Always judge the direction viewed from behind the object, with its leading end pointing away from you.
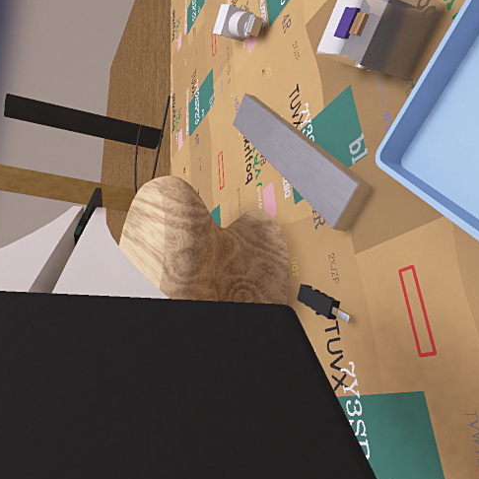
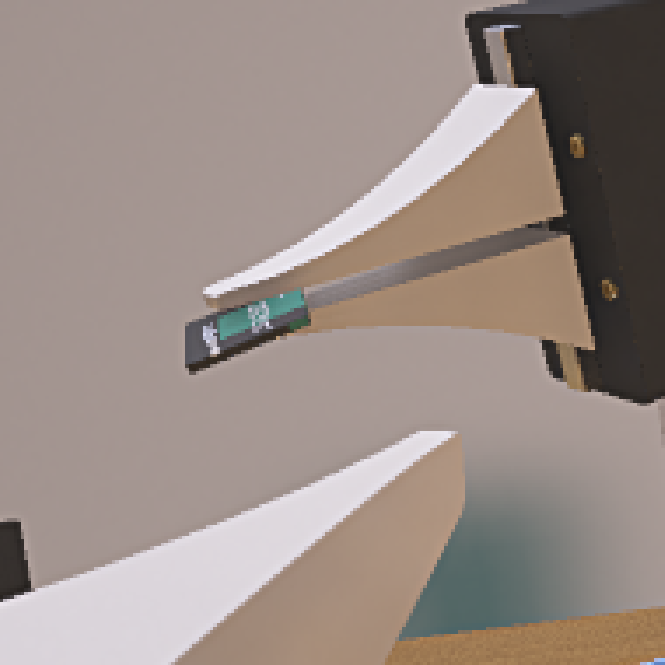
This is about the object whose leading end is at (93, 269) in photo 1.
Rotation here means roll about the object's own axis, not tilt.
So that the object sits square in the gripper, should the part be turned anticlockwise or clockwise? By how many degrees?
anticlockwise, 10°
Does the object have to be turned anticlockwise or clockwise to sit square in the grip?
anticlockwise
